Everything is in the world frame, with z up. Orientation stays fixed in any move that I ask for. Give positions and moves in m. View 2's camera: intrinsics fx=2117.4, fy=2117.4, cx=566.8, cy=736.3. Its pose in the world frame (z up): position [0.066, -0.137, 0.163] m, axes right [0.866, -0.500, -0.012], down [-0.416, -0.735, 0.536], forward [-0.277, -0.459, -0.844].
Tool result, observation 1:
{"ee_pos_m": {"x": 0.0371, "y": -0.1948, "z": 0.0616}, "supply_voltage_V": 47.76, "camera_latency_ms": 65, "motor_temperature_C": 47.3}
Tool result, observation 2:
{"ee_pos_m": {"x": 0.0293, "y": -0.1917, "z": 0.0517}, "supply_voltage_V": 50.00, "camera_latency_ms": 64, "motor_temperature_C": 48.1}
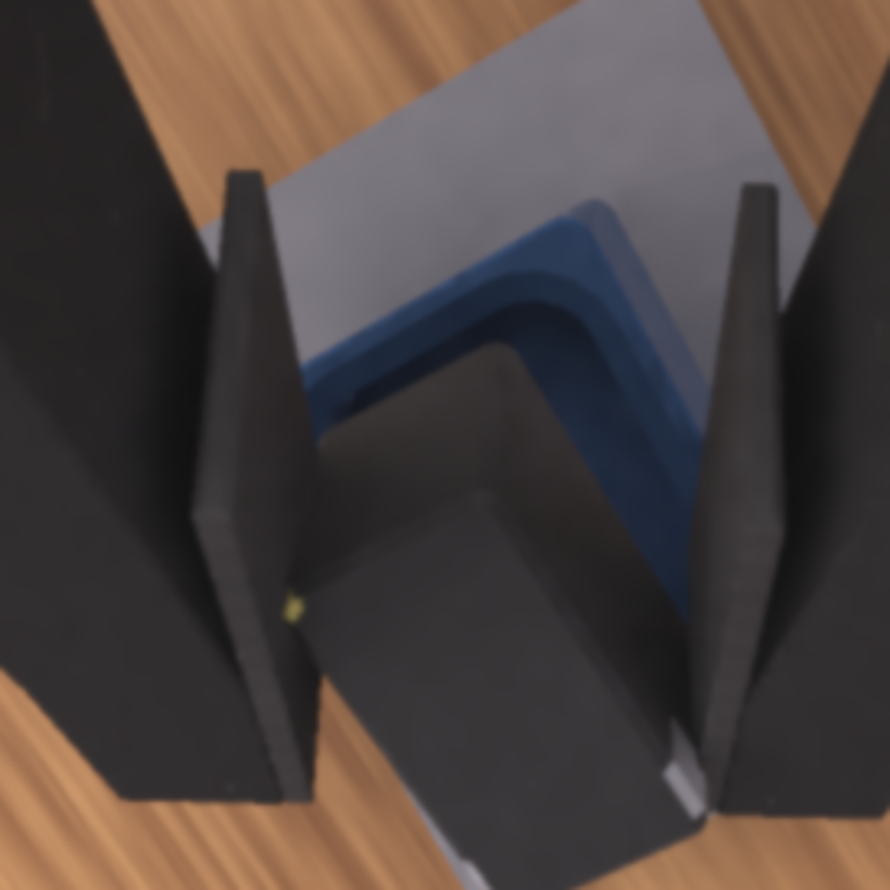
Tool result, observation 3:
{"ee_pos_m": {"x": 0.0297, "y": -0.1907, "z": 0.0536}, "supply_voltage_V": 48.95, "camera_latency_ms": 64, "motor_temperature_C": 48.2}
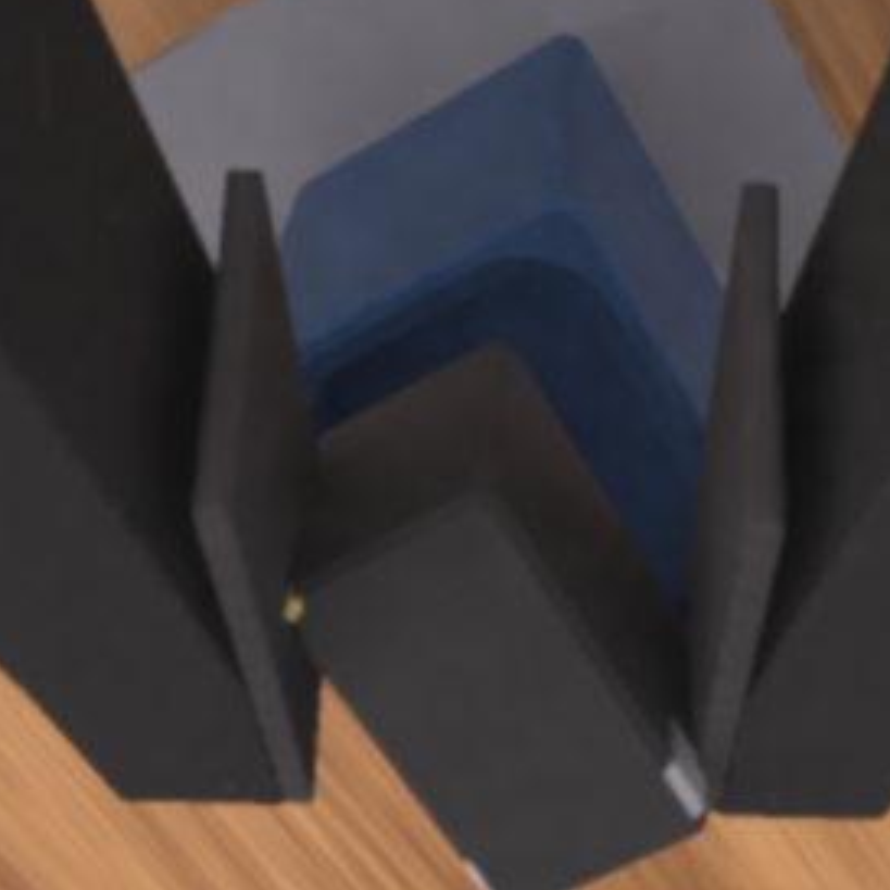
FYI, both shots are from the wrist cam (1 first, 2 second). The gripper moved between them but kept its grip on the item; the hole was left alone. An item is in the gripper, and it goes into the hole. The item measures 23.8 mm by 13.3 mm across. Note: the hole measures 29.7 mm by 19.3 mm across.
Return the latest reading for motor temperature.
48.2 C
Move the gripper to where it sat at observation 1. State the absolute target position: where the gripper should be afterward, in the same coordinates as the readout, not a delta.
{"x": 0.0371, "y": -0.1948, "z": 0.0616}
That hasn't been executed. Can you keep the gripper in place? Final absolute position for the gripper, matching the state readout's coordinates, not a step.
{"x": 0.0297, "y": -0.1907, "z": 0.0536}
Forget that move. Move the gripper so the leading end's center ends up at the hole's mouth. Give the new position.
{"x": 0.0297, "y": -0.1933, "z": 0.0476}
